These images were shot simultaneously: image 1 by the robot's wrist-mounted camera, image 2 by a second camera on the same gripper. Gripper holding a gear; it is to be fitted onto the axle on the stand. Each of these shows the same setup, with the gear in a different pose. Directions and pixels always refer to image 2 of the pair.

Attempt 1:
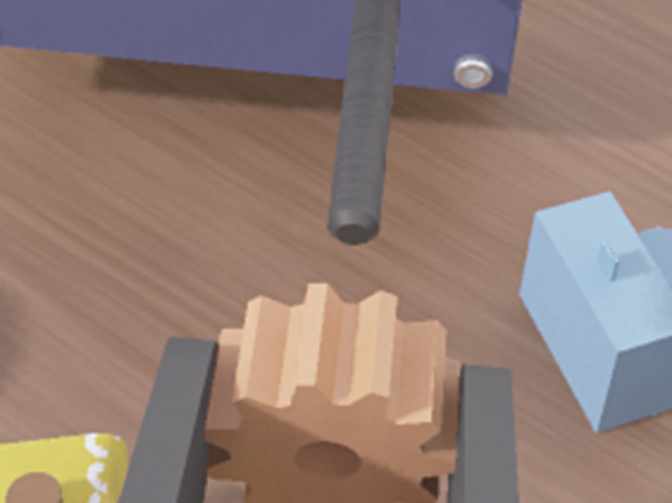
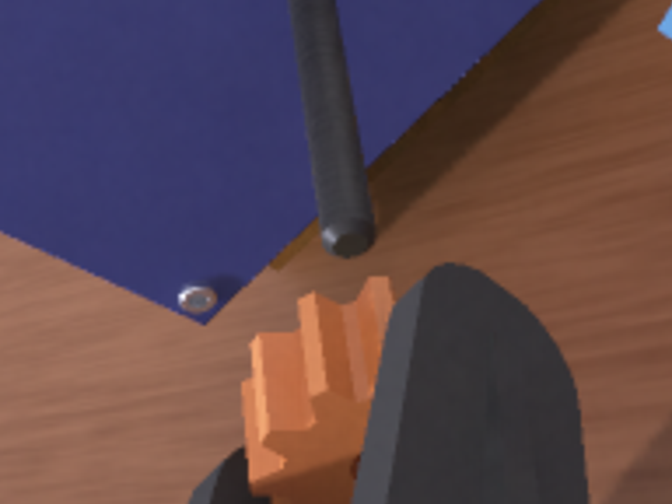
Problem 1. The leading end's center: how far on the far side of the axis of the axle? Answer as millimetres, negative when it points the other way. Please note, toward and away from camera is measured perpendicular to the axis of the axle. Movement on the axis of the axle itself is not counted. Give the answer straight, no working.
0
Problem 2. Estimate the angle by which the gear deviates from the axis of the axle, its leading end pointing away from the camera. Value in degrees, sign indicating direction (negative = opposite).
0
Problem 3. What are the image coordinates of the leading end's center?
(370, 367)

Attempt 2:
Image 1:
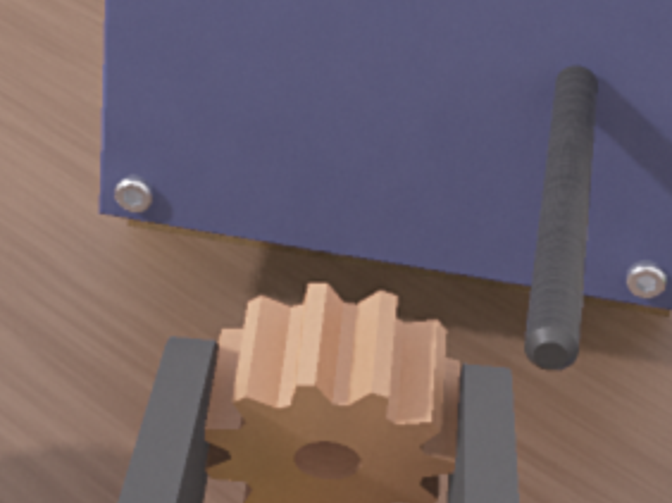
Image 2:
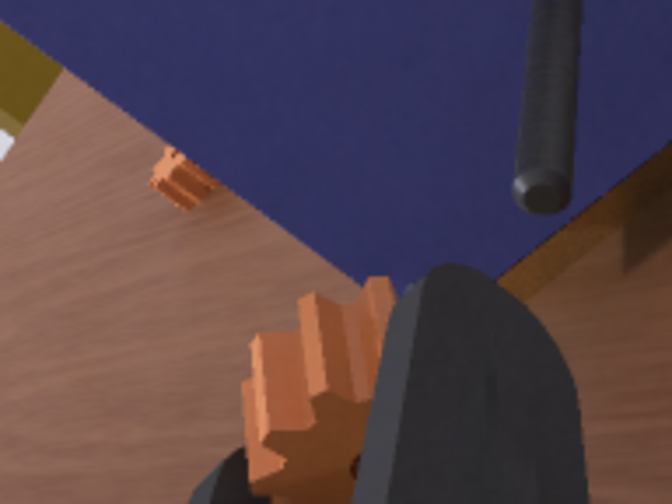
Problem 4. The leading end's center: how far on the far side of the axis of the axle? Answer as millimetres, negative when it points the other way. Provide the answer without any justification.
+16
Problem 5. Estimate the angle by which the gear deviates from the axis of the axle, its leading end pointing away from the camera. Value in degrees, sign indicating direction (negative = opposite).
-4
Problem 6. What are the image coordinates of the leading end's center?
(370, 367)

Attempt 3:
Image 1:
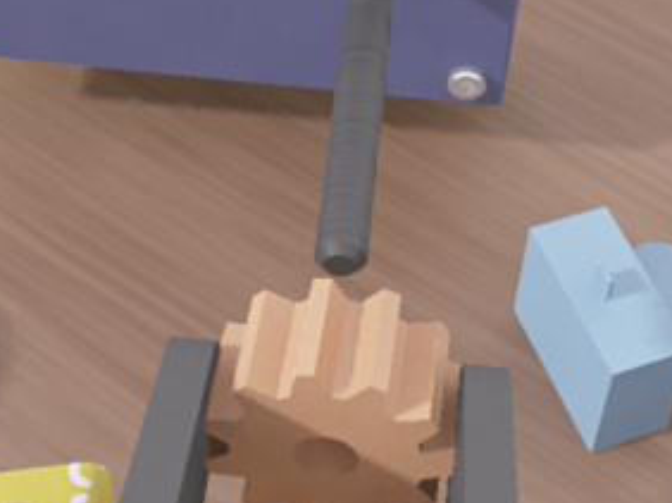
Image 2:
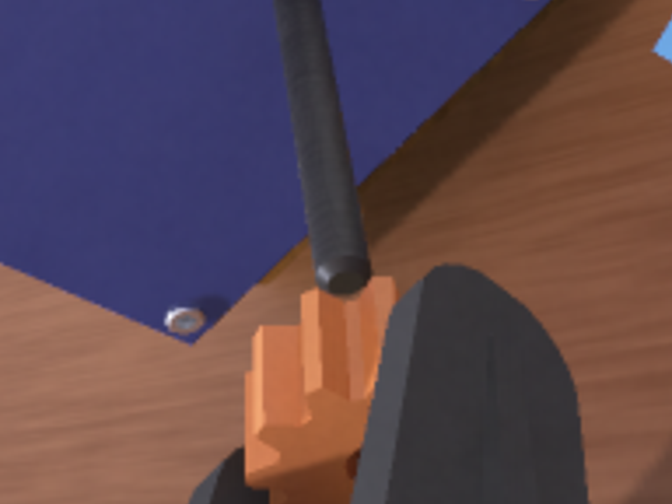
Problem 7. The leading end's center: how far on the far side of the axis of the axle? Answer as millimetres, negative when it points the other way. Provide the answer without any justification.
-1
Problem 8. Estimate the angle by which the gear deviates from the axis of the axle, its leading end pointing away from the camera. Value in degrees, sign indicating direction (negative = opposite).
+1
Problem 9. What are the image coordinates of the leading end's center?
(373, 365)

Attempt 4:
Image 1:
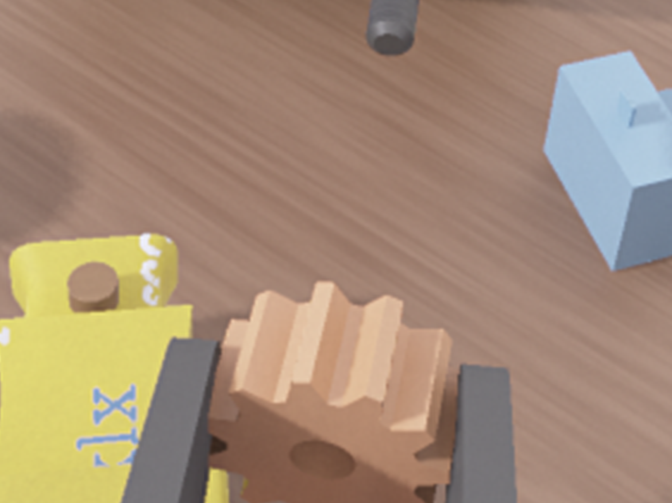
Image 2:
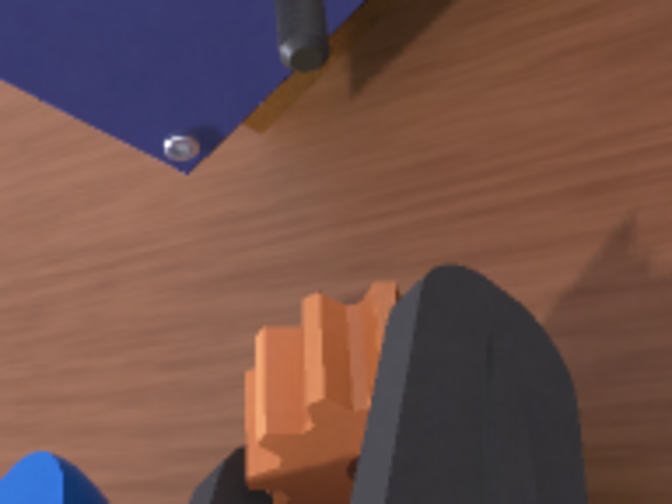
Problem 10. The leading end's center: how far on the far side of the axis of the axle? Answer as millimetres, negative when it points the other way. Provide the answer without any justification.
+3
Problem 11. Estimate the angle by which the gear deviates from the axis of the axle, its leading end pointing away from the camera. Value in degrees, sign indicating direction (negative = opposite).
-3
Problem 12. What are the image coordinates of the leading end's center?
(374, 363)

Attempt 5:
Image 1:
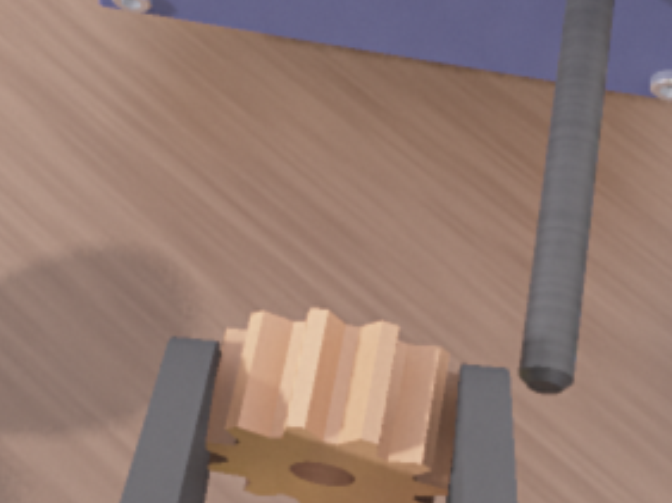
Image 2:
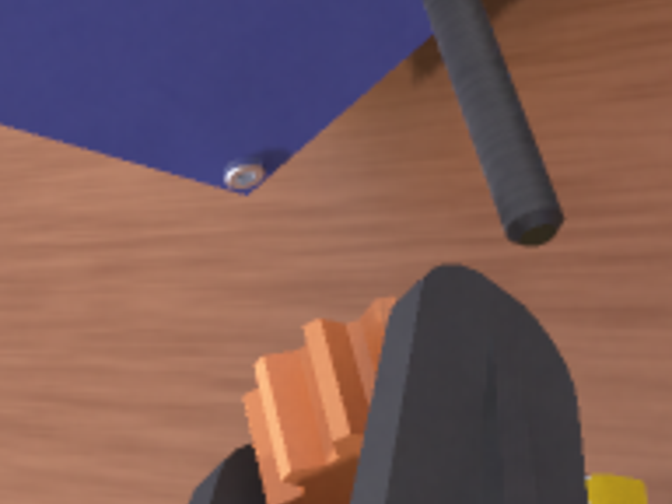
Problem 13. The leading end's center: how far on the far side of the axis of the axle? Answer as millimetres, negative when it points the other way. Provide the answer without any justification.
+9
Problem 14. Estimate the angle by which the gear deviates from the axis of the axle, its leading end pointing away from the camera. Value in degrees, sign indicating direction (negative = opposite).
0
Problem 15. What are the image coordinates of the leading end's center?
(370, 366)

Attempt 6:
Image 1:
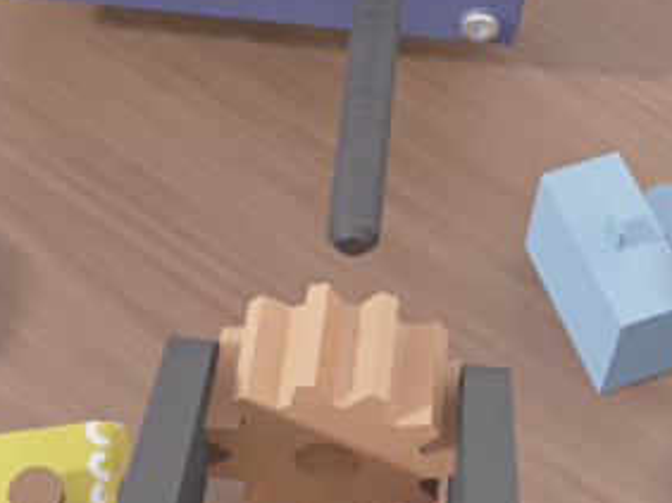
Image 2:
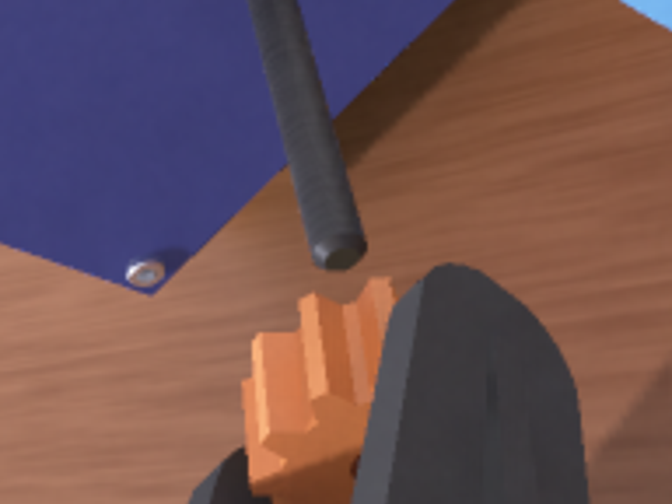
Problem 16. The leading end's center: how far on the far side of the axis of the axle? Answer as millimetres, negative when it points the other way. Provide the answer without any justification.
0
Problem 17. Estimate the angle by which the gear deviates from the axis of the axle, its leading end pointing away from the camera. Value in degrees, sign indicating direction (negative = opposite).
+5
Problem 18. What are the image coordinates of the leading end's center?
(370, 366)
